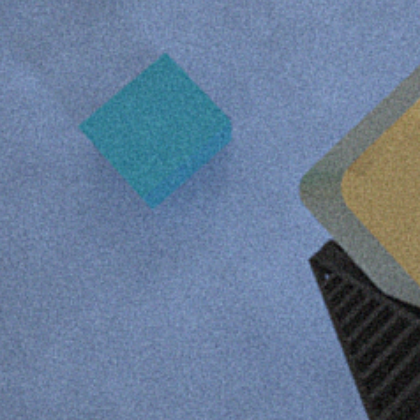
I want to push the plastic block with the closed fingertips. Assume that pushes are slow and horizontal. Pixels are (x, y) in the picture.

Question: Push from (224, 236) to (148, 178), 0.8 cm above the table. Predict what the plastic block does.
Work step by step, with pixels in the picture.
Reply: In the picture, it goes mostly left.
The center of mass is at (158, 133). Projected to the push's height, it's at (161, 138).
The push's line passes below the center of mass.
Pushing left, below the center of mass, turns it clockwise.
Answer: It slides, and turns clockwise by about 15° (seen from above).
